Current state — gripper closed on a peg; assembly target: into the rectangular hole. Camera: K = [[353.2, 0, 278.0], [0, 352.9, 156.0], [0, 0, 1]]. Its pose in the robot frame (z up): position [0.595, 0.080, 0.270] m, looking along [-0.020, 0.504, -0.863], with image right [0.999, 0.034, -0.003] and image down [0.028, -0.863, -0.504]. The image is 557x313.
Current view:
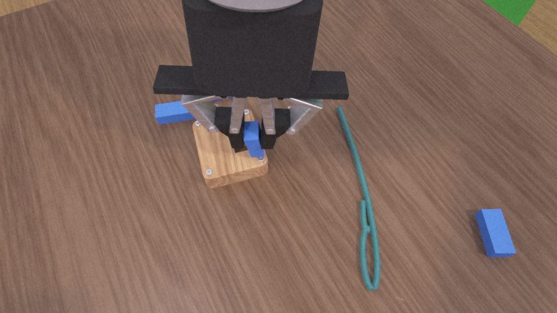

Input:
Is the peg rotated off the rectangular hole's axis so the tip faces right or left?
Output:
Right

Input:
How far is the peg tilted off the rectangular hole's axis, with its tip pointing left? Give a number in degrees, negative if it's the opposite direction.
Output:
-6

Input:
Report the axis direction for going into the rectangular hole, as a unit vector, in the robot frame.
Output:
[0.00, 0.00, -1.00]

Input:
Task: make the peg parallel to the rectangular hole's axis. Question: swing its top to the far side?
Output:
Yes

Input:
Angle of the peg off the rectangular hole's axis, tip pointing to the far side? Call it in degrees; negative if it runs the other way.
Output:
8

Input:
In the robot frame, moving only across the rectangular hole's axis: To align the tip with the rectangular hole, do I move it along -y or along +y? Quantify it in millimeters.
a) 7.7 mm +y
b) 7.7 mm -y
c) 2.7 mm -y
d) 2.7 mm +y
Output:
a

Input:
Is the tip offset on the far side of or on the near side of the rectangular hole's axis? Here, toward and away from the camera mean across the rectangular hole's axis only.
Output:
Near side

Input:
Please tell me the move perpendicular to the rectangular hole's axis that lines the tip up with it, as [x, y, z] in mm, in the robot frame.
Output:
[-16.0, 7.7, 0.0]

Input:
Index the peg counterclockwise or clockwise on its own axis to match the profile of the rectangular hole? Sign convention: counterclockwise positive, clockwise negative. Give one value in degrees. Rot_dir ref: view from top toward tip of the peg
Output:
16

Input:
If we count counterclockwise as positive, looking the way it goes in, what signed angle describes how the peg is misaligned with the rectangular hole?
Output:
-16°
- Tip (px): (257, 148)
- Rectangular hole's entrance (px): (239, 143)
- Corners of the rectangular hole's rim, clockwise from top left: (230, 137), (244, 134), (248, 149), (235, 153)
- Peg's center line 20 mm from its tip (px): (254, 138)
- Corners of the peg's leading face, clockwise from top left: (251, 140), (264, 139), (264, 156), (251, 157)
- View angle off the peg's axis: 24°
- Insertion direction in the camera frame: [0.00, 0.50, 0.86]
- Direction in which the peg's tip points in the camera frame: [0.09, 0.36, 0.93]
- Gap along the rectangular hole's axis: 5.5 mm
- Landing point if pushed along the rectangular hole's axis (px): (258, 151)
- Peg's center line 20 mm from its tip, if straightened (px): (256, 134)
